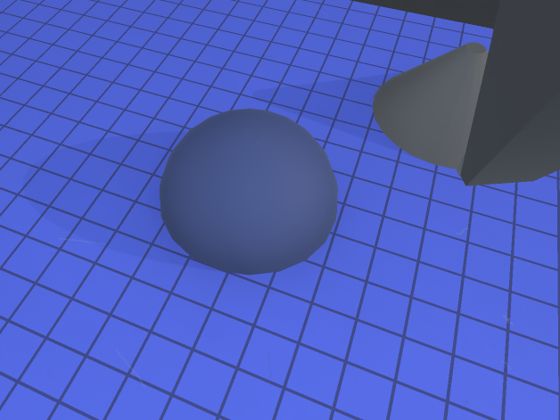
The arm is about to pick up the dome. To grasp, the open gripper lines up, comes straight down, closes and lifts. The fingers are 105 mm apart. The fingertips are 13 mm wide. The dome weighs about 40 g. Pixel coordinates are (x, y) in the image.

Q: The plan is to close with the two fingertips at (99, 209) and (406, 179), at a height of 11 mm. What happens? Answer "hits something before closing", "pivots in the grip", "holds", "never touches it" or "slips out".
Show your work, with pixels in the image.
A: Way in: clear.
The fingers overlap it by 21 mm from their tips.
Width at the pads: 58 mm
Once gripped, the pads press on it about 20° from head-on.
Weight: about 40 g
Center of mass: (248, 175), 7 mm horizontally from the middle of where it's gripped
The pads can hold that.
Answer: holds
